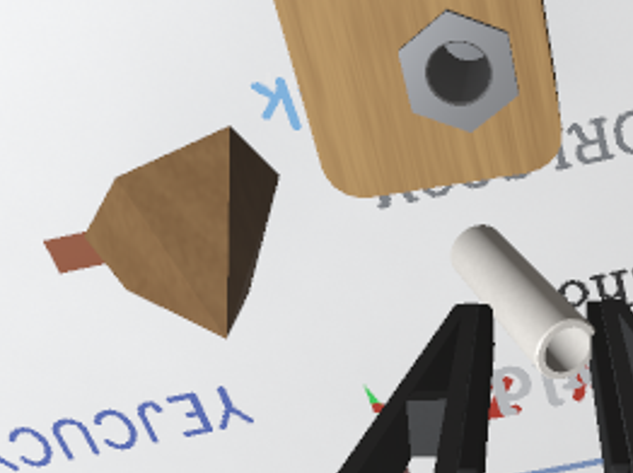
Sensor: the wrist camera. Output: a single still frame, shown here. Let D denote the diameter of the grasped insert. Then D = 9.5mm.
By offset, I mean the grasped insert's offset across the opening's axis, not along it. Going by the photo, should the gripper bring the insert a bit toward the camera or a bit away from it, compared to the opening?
A bit toward the camera, 28.1 mm.
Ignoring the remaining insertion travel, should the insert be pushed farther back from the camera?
No.
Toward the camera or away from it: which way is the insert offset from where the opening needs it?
Away
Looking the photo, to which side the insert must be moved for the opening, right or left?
Left
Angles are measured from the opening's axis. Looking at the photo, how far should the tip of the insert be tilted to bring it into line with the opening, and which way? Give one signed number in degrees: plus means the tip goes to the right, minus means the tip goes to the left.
25°
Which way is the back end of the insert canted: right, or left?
It's canted right.
